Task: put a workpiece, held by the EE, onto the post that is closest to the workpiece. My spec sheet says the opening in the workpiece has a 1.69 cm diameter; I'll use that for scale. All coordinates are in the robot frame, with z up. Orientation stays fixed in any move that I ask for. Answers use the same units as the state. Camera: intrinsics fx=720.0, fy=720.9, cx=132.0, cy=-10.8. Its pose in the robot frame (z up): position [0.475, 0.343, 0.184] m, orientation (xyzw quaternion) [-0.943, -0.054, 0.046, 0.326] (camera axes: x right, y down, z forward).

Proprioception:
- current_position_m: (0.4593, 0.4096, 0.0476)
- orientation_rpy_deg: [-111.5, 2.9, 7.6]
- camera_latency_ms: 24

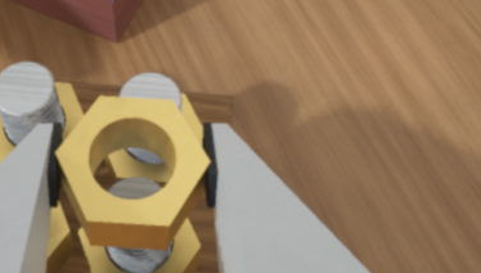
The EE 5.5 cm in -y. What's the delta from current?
(0.0000, -0.0550, 0.0000)

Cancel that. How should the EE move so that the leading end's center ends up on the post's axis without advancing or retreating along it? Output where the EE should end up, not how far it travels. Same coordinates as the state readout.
(0.4593, 0.4093, 0.0476)
